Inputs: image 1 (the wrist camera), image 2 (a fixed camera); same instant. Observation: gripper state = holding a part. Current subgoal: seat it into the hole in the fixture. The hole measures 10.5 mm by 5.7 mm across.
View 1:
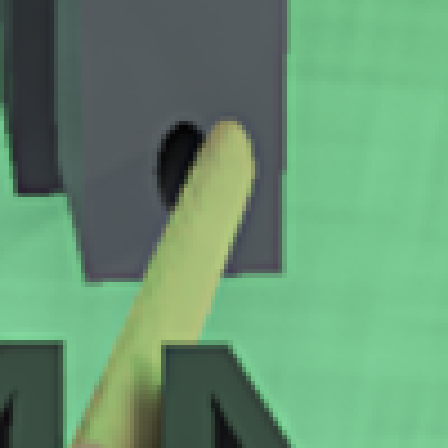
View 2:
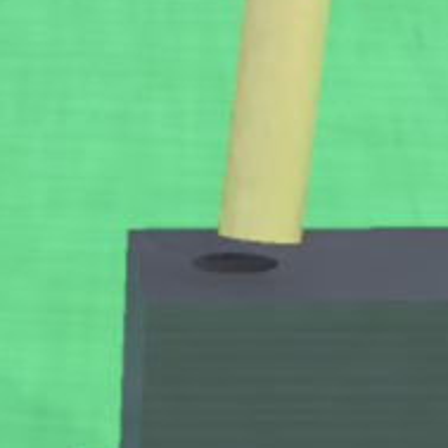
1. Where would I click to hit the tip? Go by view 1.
[226, 168]

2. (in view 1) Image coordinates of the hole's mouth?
[184, 170]

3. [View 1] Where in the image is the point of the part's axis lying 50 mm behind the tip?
[156, 347]

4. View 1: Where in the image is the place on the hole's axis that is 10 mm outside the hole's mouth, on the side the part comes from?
[197, 209]

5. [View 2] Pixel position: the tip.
[259, 237]

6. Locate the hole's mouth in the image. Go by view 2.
[235, 263]

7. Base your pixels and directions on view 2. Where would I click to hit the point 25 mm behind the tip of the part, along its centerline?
[283, 27]

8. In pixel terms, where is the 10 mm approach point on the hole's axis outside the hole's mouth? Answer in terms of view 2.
[239, 186]

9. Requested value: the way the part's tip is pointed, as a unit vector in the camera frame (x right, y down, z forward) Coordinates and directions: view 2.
[-0.08, 0.99, 0.13]

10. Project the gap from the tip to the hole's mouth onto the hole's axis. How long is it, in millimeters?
5.0 mm

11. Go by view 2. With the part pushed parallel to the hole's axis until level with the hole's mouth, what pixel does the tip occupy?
[256, 275]

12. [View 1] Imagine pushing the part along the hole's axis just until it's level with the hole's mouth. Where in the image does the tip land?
[219, 149]

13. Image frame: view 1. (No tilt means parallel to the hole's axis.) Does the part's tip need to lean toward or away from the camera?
It needs to lean toward the camera.

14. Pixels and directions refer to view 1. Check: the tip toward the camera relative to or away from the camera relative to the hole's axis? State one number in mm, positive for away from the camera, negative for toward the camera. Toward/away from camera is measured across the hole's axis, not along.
-0.8

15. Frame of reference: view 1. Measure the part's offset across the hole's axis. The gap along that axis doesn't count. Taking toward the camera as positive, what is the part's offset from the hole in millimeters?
0.8 mm

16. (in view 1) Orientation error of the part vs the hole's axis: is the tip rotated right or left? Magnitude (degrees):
right, 12°

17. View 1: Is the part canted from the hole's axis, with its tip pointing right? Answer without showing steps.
yes

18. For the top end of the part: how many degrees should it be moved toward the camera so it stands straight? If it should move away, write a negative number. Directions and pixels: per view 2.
+15°

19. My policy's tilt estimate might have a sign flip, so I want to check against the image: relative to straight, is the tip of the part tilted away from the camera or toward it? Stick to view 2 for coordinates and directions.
The tip is tilted toward the camera.
